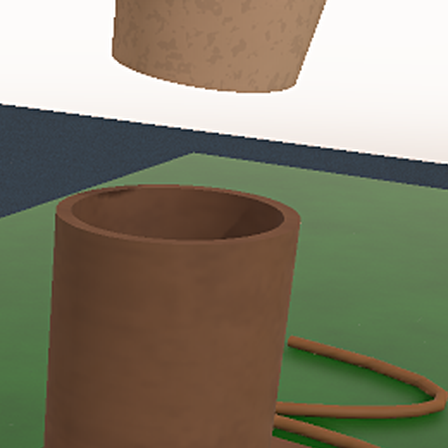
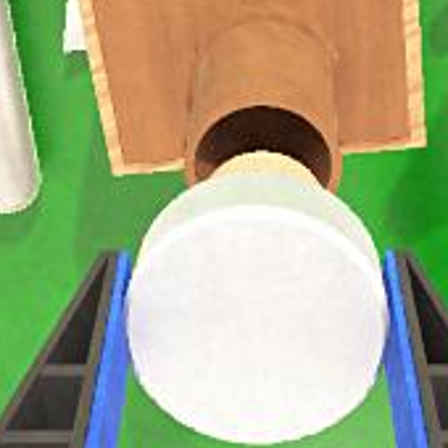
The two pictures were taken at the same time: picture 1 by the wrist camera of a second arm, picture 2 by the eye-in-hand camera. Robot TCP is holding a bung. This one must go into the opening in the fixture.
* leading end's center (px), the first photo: [203, 66]
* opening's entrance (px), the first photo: [176, 212]
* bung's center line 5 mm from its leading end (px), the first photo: [212, 25]
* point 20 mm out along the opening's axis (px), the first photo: [190, 55]
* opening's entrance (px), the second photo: [262, 166]
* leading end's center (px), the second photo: [262, 211]
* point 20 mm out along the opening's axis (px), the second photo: [261, 224]
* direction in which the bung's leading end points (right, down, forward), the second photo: [0.03, -0.25, 0.97]
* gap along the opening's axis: 19.0 mm
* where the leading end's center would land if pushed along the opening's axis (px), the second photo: [263, 157]
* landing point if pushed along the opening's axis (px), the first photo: [188, 215]
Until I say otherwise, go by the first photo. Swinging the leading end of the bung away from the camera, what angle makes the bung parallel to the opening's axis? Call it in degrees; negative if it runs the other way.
-4
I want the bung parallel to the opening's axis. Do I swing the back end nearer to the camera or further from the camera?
further
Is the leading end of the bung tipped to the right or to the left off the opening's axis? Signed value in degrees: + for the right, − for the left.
-7
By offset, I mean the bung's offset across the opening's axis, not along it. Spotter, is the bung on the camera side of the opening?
Yes
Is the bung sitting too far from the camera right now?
No
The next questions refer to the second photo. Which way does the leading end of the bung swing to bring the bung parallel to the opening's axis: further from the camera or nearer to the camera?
nearer
